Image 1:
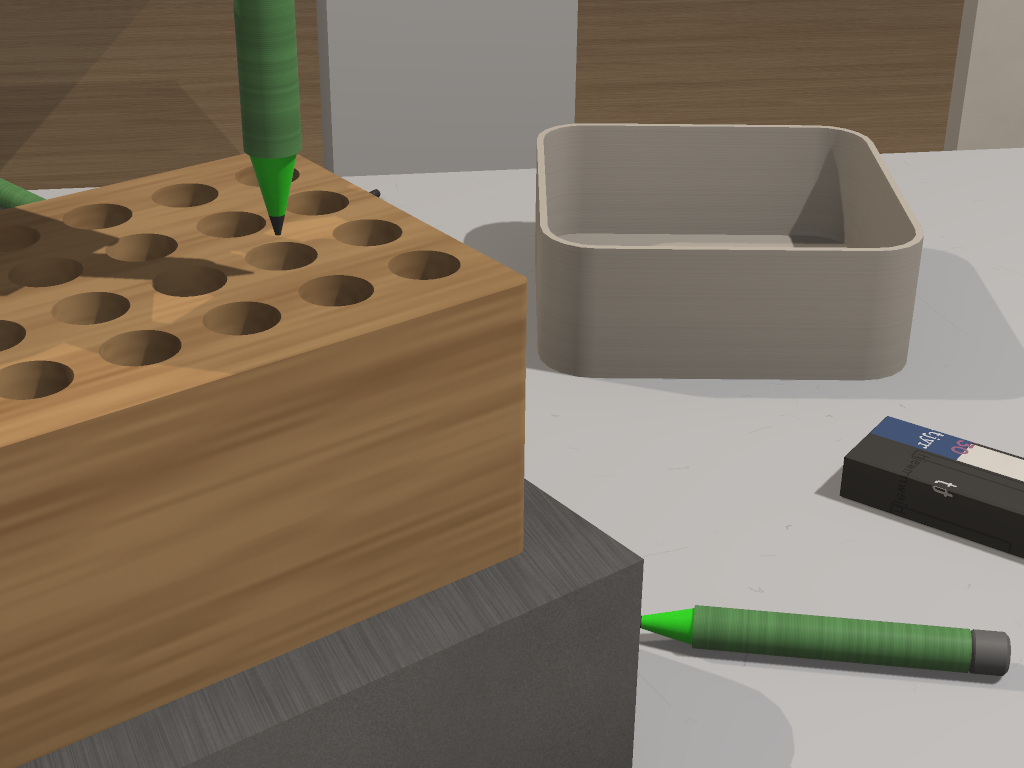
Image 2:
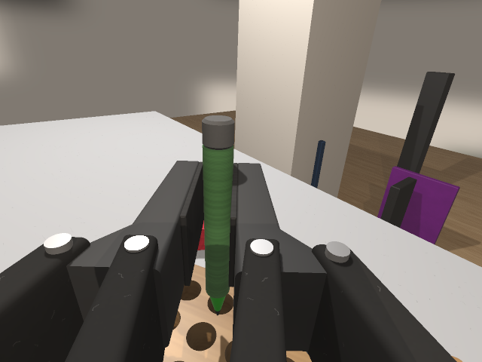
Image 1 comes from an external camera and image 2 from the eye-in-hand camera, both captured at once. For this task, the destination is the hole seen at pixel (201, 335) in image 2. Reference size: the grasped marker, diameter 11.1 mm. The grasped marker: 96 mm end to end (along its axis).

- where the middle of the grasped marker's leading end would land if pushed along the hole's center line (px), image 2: (217, 326)
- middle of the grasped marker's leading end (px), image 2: (217, 314)

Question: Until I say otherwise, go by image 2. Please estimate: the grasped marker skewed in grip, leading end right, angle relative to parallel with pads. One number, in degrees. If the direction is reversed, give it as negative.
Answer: 0

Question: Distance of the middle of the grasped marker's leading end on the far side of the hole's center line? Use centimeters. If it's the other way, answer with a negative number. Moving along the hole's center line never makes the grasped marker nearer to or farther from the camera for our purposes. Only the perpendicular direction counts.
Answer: 0.43

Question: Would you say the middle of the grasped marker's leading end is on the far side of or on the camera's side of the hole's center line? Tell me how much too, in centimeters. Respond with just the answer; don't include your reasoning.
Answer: 0.43 cm to the far side

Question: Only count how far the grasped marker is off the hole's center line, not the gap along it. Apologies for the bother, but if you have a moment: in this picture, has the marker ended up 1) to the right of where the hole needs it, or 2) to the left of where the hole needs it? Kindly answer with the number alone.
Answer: 1

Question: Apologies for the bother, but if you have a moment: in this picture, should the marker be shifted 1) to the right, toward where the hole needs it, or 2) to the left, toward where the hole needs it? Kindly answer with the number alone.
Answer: 2
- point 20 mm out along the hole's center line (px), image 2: (200, 307)
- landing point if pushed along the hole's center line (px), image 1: (280, 274)
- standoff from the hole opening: 0.85 cm
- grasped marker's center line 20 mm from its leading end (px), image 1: (272, 136)
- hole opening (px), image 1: (281, 256)
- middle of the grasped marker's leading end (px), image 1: (278, 234)
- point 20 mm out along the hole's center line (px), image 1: (275, 162)
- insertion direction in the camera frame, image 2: [-0.04, 0.90, 0.43]

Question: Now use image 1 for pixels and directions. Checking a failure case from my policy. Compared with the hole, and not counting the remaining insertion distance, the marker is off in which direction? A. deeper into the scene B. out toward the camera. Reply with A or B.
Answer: B

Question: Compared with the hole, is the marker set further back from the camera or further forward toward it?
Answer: Further forward
